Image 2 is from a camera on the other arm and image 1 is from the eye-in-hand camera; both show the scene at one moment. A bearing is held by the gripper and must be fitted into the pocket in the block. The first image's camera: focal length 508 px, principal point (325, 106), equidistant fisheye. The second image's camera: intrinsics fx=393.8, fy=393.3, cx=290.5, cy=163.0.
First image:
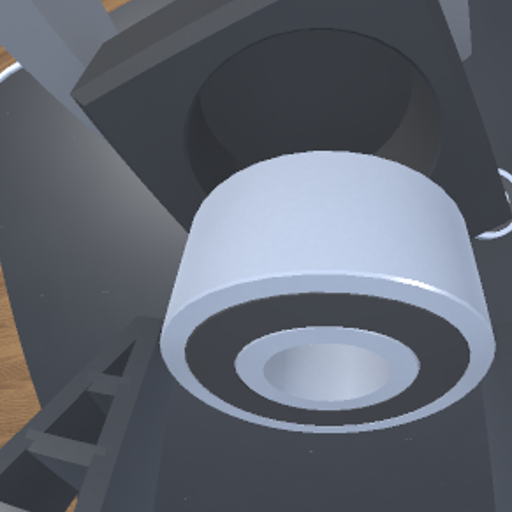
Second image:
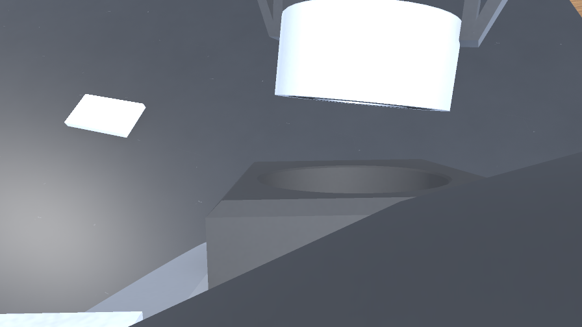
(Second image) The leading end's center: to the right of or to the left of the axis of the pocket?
right
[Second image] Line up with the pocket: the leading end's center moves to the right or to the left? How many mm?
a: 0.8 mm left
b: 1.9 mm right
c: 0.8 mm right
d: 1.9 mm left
d
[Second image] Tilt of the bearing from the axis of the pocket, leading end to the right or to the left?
left
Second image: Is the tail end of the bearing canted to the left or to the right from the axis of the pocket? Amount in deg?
right, 7°
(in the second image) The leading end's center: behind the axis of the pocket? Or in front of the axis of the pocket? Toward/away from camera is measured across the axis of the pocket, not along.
behind
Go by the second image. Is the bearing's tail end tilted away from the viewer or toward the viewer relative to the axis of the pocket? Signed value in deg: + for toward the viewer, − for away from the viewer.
1
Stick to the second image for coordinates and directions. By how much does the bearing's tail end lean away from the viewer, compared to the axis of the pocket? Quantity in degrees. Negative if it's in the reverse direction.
-1
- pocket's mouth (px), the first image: (315, 151)
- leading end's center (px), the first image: (328, 262)
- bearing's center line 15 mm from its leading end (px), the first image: (327, 348)
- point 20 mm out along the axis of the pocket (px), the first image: (329, 239)
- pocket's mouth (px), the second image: (350, 176)
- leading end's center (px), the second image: (359, 103)
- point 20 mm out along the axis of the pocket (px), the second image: (350, 87)
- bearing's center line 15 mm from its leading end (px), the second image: (366, 39)
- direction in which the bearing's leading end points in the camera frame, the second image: [-0.10, 0.98, 0.15]
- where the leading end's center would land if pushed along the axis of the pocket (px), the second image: (359, 171)
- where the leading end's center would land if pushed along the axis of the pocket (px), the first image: (318, 189)
